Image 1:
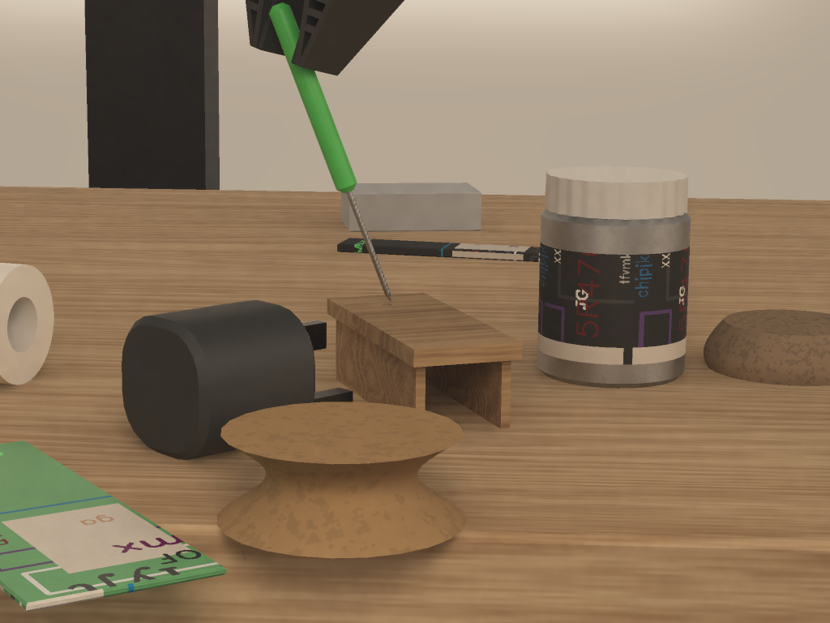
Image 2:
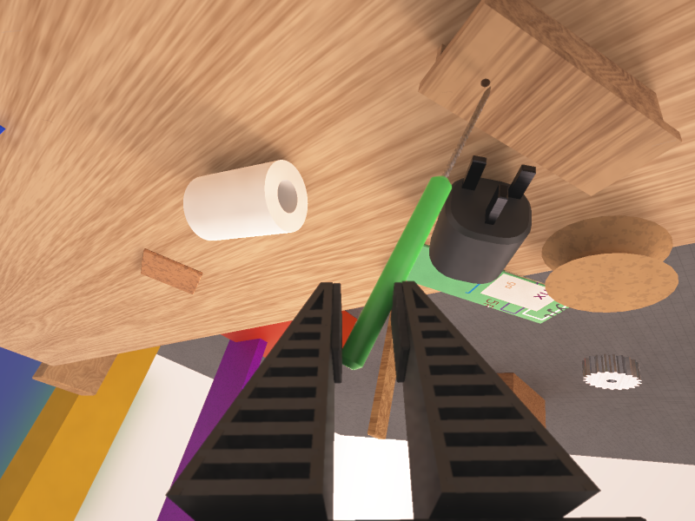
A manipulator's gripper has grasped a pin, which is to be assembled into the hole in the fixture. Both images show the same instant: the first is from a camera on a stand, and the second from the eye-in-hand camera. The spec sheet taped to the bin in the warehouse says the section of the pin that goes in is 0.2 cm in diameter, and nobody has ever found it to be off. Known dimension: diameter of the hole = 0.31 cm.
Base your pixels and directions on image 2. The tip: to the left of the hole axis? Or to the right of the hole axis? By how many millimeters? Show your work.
Tip at (490, 86), hole at (485, 82)
Gap along the axis ≈ 1.3 mm
Pushed straight in, it lands at (490, 84)
Its miss has a component of 5.4 px right
Scale that way ≈ 3.15 px/mm
Offset = 5.4 / 3.15 = 1.7 mm
So: right, 1.7 mm

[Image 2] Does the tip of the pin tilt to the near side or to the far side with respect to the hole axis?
near side
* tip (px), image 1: (390, 301)
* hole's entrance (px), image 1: (387, 304)
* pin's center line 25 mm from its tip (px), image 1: (363, 230)
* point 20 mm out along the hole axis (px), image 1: (387, 244)
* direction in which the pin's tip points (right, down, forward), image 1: [0.35, 0.92, 0.17]
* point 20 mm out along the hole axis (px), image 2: (482, 121)
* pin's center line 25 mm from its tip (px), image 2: (460, 145)
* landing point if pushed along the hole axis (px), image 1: (390, 305)
